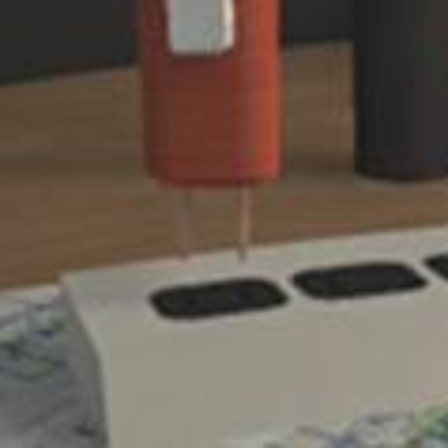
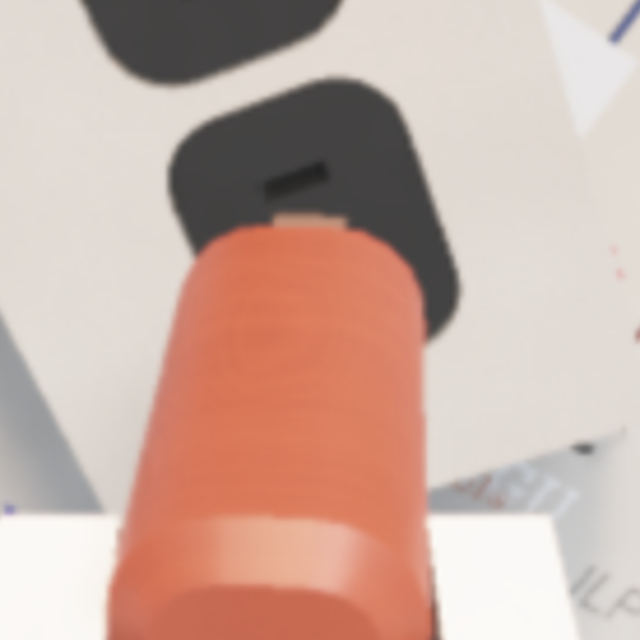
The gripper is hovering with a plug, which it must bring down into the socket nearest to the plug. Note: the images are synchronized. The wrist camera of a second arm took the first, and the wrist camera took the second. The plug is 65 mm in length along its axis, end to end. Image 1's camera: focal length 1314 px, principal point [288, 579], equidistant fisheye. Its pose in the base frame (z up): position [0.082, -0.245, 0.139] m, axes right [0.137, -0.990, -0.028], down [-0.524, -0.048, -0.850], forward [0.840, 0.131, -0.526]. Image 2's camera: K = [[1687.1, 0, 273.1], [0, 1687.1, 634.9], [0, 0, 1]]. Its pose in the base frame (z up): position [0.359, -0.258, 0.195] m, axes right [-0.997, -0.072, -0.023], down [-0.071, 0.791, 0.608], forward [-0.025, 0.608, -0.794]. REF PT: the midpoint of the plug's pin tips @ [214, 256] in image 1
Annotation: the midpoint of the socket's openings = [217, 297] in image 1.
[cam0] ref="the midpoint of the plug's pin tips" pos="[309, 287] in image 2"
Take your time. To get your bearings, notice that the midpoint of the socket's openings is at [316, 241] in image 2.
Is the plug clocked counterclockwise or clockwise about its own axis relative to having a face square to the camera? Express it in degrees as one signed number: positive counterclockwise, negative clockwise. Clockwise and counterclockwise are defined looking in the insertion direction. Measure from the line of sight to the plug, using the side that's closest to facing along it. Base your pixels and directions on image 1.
-7
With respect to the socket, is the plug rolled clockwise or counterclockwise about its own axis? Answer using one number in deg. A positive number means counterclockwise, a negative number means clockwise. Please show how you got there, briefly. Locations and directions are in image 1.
Across its tip, its midline runs from [182, 256] to [246, 256]
Matched to the socket, that would run from [183, 259] to [245, 253]
So it's rolled about 21° clockwise
=> -21
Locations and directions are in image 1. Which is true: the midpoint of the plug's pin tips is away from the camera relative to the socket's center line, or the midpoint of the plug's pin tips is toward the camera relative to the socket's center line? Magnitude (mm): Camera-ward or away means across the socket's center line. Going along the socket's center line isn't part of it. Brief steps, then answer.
Image 1: tip at [214, 256], socket at [217, 297]
Image 2: tip at [309, 287], socket at [316, 241]
Let g be the gap along the axis, d the offset away from image 1's camera, and s the offset to the right in image 1
s ≈ -0.2 mm
In image 1 it looks 9.2 mm out along the axis: 0.94 g + 0.33 d = 9.2
In image 2 it looks -0.7 mm across the axis (right is positive): -0.99 d - 0.12 s = -0.7
Solving: g = 9.5 mm, d = 0.7 mm
=> away, 0.7 mm
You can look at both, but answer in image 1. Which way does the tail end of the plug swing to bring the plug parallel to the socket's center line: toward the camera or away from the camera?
toward
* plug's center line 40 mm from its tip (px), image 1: [209, 75]
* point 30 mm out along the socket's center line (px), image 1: [211, 166]
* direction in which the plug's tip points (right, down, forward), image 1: [0.01, 0.87, 0.49]
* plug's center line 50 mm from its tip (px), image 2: [277, 598]
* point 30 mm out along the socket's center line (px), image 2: [315, 393]
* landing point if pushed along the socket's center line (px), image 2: [309, 244]
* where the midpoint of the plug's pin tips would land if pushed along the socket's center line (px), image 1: [216, 296]
